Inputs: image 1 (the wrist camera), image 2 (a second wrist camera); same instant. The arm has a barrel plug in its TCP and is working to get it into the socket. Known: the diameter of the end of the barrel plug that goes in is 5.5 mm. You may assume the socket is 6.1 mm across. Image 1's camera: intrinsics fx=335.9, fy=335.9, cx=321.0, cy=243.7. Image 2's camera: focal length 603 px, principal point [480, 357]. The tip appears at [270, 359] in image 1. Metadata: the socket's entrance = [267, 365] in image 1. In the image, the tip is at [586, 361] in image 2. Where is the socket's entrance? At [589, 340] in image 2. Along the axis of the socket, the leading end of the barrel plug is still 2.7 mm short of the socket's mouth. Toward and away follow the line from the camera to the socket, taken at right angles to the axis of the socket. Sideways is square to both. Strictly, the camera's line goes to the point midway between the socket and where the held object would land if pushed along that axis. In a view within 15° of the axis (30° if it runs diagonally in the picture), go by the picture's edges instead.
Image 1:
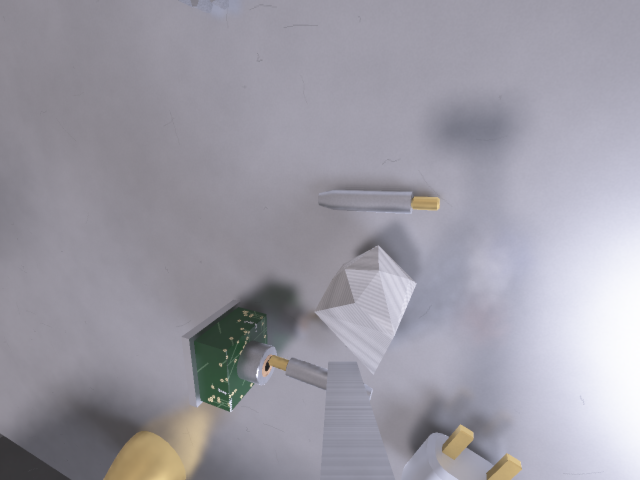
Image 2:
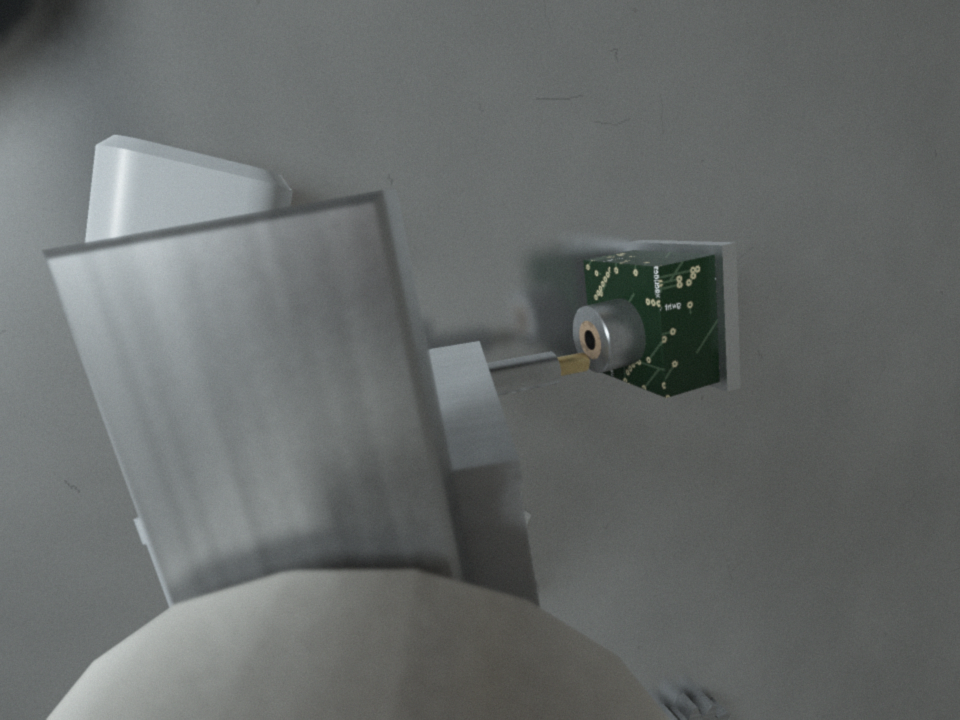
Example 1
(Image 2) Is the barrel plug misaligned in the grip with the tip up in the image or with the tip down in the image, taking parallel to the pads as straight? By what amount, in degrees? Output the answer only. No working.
5° down

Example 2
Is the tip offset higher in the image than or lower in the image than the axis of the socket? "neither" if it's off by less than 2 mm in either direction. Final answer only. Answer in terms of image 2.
Lower

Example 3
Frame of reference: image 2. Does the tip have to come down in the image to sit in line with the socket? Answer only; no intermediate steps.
No

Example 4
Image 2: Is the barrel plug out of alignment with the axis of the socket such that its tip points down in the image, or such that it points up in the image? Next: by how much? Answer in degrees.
4° down

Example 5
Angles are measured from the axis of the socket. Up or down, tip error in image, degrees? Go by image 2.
Down 4°

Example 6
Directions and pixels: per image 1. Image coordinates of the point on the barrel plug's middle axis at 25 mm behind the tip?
[315, 375]

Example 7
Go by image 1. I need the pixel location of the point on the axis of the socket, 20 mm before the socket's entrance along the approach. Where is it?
[302, 376]

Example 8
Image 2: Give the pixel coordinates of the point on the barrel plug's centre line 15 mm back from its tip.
[540, 370]

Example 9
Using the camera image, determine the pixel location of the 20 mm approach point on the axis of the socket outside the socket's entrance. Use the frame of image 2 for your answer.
[528, 355]

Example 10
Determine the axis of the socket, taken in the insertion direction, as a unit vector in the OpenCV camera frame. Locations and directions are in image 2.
[0.92, -0.23, 0.33]

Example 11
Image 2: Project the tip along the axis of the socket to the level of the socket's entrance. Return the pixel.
[594, 359]

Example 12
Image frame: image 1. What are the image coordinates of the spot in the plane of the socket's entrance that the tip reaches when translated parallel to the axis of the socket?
[265, 358]

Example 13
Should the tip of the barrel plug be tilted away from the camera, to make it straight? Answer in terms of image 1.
Yes

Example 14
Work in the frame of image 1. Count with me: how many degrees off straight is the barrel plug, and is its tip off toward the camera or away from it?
3 degrees, toward the camera.

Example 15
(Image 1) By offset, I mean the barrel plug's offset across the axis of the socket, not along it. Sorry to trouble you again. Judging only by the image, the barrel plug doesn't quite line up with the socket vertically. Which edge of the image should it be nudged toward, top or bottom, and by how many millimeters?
Bottom, 3 mm
